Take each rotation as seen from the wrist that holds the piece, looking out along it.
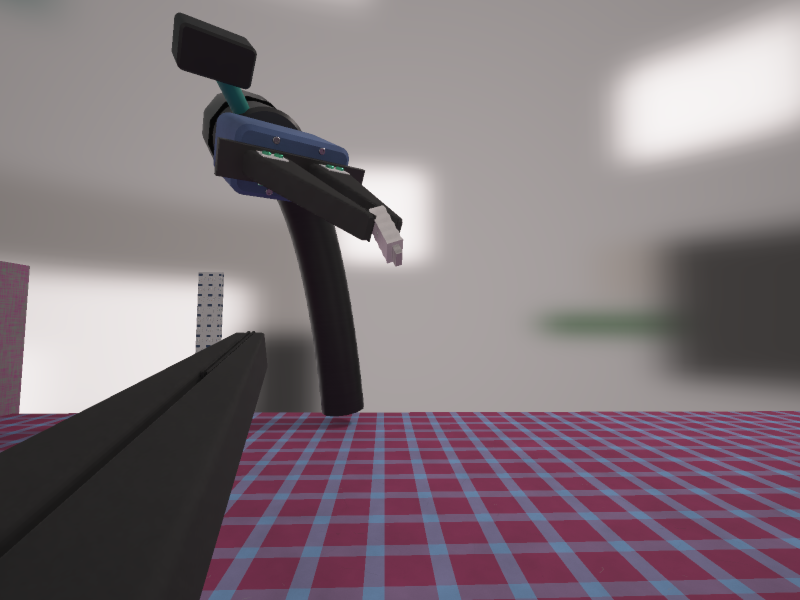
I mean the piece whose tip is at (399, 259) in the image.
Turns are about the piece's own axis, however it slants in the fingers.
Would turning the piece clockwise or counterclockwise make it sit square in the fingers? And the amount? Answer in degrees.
28° counterclockwise

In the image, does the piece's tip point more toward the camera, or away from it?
toward
